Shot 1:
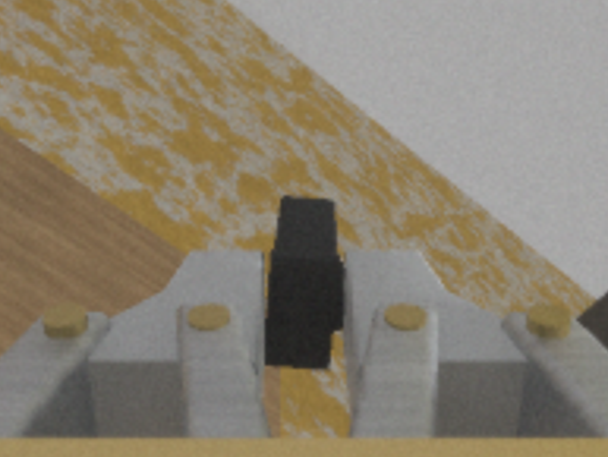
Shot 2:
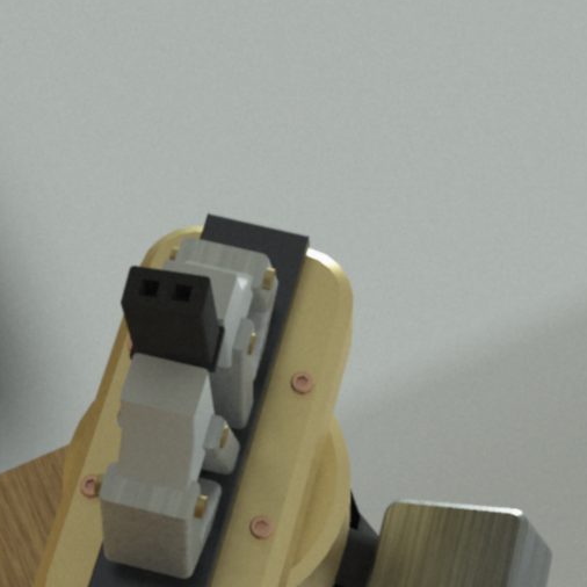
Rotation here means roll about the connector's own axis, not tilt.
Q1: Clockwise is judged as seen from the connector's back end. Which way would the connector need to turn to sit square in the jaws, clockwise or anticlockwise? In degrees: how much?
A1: 4 degrees anticlockwise
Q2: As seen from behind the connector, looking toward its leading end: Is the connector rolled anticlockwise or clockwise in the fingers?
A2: Clockwise
